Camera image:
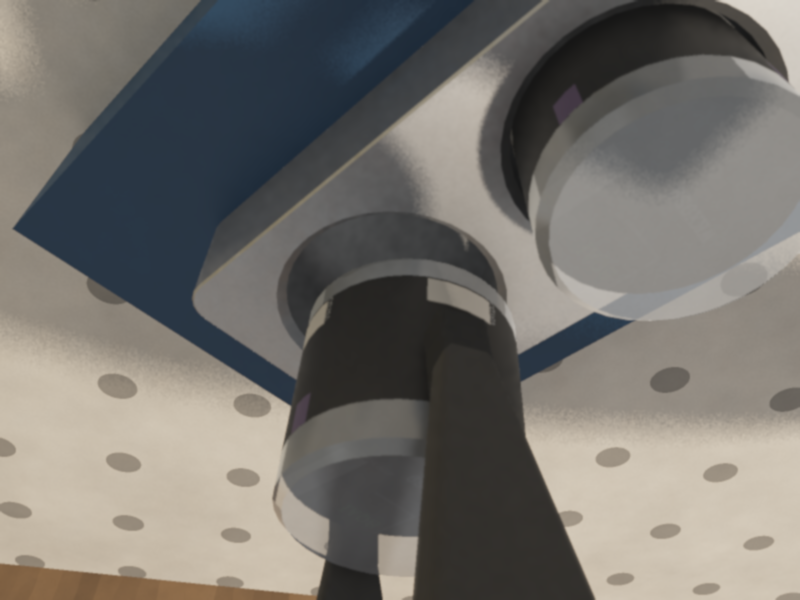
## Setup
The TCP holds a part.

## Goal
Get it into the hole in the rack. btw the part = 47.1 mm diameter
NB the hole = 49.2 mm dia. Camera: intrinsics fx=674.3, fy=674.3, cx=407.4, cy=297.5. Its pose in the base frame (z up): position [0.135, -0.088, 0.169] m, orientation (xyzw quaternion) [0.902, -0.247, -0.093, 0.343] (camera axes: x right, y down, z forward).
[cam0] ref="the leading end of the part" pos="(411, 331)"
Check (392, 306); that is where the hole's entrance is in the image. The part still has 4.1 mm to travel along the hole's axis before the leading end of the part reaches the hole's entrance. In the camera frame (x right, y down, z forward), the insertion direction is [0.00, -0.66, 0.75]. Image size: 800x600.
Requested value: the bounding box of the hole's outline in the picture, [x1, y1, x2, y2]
[285, 219, 498, 377]

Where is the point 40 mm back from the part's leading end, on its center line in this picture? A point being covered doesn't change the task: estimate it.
(403, 484)

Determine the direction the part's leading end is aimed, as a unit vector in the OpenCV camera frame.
[0.04, -0.68, 0.73]

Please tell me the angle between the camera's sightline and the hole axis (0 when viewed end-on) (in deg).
42°

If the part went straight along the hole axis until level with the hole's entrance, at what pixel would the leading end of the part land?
(411, 318)

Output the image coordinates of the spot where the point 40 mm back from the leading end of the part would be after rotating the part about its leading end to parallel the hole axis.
(413, 481)

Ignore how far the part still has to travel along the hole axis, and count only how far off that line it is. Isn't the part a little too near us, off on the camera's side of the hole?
No

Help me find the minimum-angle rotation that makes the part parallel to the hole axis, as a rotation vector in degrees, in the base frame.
[0, 3, 0]

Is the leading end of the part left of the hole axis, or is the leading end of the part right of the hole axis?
Right

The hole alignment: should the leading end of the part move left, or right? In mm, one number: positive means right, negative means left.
-5

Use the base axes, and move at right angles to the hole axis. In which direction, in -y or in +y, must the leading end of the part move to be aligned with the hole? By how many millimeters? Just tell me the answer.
+y, 6 mm

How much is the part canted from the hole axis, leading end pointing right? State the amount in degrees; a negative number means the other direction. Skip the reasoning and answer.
3

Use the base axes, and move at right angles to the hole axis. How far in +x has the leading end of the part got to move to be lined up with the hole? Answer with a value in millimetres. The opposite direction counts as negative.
-2

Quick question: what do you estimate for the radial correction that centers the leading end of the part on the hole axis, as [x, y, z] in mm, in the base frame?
[-2.0, 5.6, 0.0]

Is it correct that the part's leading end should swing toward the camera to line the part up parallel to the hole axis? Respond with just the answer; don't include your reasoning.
No

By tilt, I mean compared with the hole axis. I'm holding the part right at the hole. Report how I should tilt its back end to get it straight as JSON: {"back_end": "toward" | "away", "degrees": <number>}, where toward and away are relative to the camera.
{"back_end": "toward", "degrees": 2}

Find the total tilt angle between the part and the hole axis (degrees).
3°
